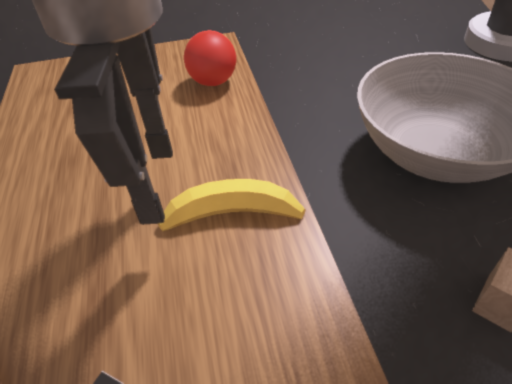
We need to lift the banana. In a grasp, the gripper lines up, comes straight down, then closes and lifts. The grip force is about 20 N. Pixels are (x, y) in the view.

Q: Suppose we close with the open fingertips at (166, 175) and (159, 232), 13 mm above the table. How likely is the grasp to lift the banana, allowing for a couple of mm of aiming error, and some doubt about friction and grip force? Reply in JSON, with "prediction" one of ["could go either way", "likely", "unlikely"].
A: {"prediction": "unlikely"}
